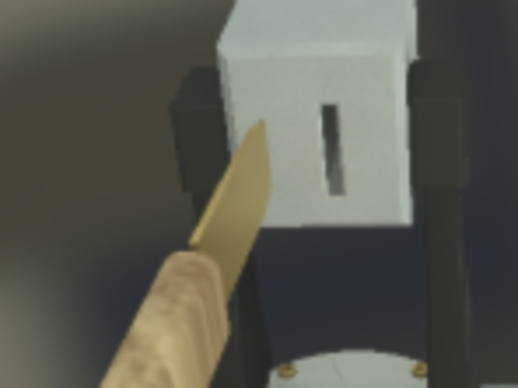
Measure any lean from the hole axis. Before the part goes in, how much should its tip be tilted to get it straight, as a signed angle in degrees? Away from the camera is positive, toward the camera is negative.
+2°
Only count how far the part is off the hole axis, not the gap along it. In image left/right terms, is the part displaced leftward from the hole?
Yes
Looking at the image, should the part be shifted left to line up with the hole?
No
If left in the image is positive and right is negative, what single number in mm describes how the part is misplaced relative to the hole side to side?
+11.9 mm
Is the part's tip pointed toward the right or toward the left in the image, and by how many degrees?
Toward the right, 6°
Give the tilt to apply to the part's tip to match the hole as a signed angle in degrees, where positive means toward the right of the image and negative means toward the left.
-6°
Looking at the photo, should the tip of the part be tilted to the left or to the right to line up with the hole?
To the left.
